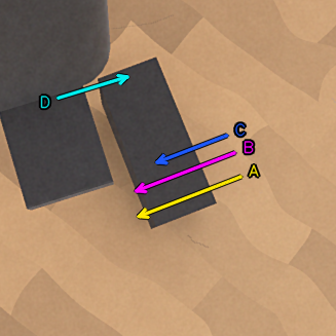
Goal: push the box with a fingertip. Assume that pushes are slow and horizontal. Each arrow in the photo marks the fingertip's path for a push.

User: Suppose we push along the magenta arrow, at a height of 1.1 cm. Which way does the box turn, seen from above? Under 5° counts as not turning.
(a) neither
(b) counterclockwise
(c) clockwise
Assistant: c
